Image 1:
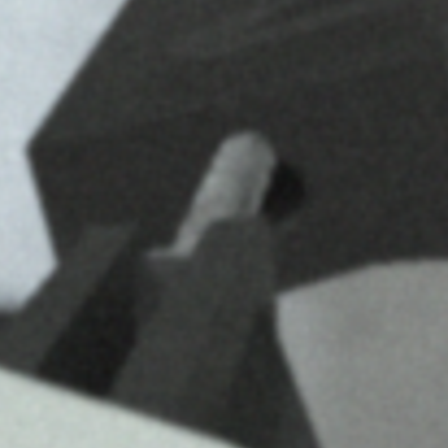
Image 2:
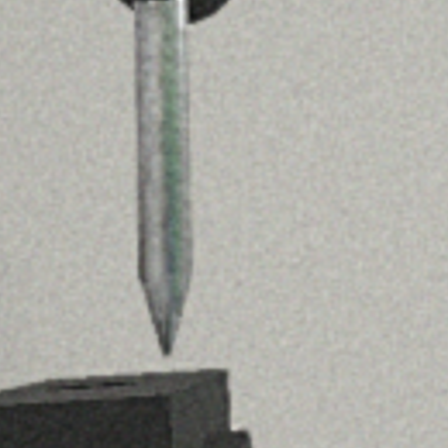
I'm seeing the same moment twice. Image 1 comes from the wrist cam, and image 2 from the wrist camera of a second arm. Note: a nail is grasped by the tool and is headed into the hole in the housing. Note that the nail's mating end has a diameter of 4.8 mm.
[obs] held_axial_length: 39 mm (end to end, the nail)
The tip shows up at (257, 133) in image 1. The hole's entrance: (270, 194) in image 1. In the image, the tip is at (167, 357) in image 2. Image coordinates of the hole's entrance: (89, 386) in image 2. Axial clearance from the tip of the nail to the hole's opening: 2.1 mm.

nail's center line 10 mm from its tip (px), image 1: (240, 172)
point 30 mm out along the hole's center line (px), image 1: (237, 340)
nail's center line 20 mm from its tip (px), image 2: (162, 132)
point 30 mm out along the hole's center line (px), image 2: (80, 48)
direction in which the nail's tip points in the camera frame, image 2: [0.05, 0.99, -0.15]
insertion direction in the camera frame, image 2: [0.06, 0.99, -0.10]
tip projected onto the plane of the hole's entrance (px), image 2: (167, 381)
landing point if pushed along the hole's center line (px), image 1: (259, 126)

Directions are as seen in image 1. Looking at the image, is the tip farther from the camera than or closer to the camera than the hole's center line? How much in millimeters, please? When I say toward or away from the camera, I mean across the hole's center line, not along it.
6.4 mm closer

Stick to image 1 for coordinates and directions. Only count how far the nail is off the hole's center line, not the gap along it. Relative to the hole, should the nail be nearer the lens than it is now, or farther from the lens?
Farther

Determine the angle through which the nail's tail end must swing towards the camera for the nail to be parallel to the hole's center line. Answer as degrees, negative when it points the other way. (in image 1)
1

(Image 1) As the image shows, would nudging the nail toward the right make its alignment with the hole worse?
No

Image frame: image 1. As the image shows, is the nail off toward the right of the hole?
No

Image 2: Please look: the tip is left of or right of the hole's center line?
right

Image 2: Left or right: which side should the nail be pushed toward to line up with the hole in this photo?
left
